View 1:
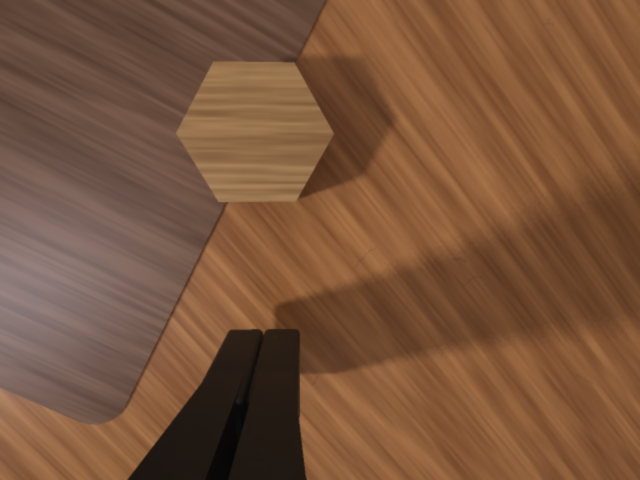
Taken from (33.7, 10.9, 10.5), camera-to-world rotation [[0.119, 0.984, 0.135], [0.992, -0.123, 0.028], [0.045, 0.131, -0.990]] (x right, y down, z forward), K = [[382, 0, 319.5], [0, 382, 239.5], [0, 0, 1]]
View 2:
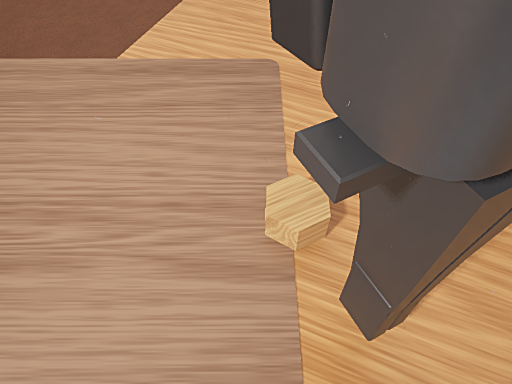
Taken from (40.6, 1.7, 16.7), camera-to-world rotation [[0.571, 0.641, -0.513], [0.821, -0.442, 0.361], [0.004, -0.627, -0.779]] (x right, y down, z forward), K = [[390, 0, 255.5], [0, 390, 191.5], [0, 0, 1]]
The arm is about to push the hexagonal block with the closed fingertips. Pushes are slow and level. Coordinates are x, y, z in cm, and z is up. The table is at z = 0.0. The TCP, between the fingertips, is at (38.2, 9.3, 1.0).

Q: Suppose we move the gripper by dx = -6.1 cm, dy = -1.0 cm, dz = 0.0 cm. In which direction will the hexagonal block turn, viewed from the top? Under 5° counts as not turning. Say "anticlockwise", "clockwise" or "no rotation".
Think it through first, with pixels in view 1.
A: The push goes from (264, 366) to (187, 131).
In view 1, it goes mostly up.
The center of mass is at (260, 138).
The push's line passes left of the center of mass.
Pushing up, left of the center of mass, turns it clockwise.
Answer: clockwise
